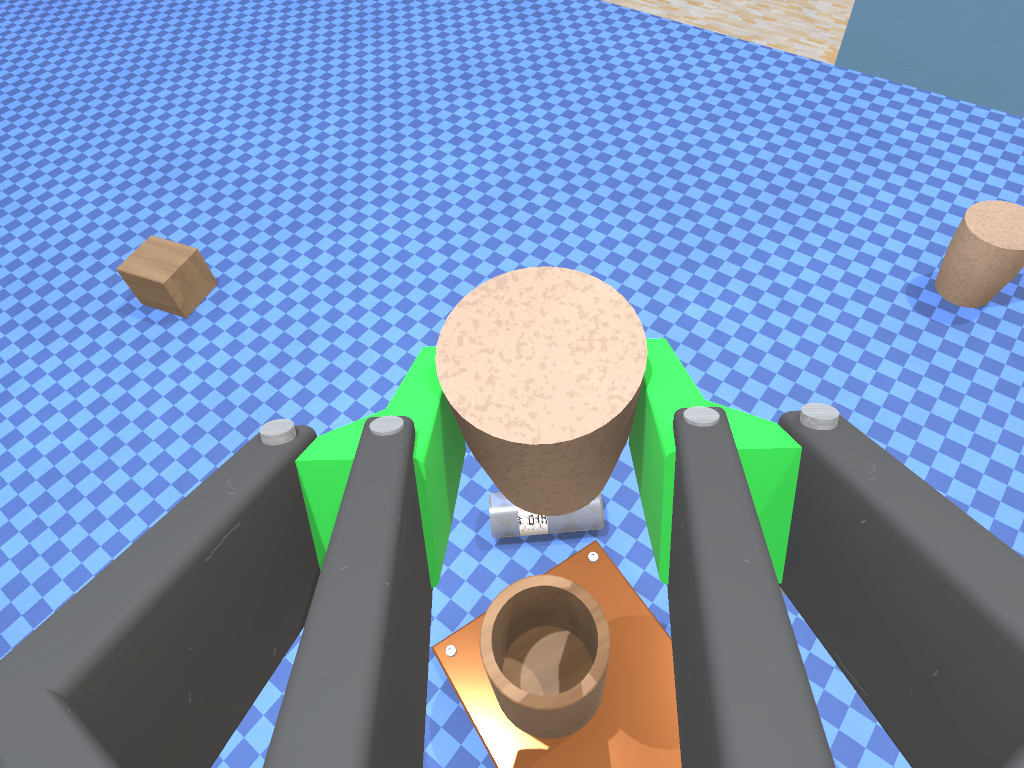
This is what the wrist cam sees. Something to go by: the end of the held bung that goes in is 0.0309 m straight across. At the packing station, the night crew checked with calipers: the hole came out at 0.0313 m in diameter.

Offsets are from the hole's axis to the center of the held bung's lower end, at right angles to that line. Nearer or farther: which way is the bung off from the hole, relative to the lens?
Farther

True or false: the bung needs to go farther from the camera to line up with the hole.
False

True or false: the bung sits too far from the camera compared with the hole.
True

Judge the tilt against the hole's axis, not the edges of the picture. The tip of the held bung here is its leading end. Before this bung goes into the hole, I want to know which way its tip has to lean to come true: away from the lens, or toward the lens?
Toward the lens

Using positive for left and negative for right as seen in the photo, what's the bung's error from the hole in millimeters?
-4.7 mm
